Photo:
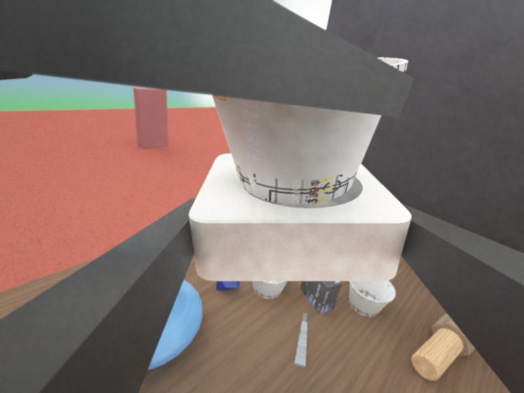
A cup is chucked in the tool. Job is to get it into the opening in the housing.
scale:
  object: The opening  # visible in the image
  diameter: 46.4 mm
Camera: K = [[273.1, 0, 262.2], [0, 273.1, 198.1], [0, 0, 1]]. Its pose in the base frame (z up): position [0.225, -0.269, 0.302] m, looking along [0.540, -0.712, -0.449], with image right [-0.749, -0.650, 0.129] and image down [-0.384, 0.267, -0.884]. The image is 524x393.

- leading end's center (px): (295, 176)
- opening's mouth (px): (300, 180)
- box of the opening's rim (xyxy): [241, 162, 362, 207]
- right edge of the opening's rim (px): (361, 183)
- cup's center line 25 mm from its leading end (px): (297, 110)
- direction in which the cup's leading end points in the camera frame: [0.03, 0.87, 0.49]
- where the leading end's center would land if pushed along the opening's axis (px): (294, 180)
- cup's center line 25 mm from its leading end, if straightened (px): (298, 109)
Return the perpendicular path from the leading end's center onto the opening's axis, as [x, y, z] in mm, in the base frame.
[-2.0, -1.1, 0.3]
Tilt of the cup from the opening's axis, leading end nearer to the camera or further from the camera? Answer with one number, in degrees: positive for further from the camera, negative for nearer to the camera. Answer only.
4
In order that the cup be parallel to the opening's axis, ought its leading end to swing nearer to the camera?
yes
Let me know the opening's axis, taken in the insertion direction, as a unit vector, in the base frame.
[-0.11, -0.07, -0.99]
